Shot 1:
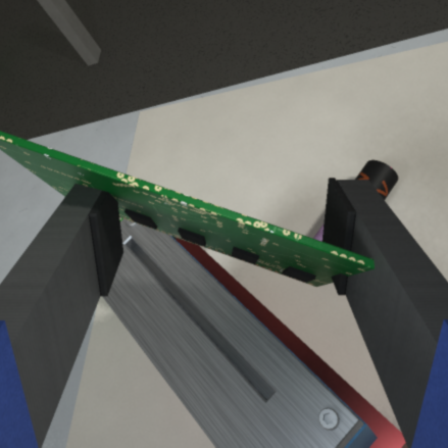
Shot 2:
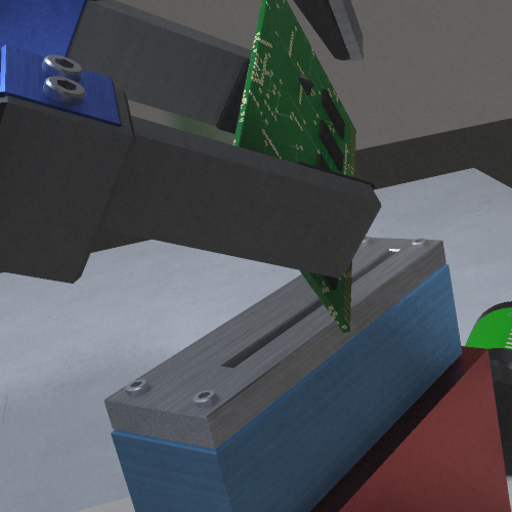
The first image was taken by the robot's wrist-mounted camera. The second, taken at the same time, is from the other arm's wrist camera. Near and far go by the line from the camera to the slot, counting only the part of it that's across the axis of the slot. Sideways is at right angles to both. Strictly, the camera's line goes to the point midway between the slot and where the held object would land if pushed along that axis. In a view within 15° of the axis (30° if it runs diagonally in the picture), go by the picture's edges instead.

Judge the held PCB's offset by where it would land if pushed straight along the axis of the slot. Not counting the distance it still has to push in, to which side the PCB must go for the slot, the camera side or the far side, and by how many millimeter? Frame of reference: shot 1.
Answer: To the far side, 1 mm.
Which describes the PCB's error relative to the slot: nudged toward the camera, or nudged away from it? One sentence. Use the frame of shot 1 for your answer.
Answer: It's nudged toward the camera.
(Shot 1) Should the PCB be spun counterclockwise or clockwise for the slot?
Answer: Clockwise
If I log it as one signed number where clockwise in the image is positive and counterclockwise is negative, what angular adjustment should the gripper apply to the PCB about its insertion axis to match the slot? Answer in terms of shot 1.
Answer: 25°
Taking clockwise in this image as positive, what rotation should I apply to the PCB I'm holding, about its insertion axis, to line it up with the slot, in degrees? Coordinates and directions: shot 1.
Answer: +25°
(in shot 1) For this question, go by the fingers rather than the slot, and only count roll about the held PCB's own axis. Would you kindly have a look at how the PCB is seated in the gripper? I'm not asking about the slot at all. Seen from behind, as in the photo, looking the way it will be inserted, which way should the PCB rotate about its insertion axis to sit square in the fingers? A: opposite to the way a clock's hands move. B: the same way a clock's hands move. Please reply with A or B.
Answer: A
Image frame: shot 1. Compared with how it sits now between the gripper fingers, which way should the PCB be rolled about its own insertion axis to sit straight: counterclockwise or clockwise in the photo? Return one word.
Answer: counterclockwise
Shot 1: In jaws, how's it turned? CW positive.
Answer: +20°
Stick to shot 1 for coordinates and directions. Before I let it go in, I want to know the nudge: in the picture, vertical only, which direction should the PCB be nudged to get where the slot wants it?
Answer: Down
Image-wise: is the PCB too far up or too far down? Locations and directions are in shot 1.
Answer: Too far up
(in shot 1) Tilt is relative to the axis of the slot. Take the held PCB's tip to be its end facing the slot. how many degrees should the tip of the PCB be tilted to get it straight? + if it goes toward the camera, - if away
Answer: +28°
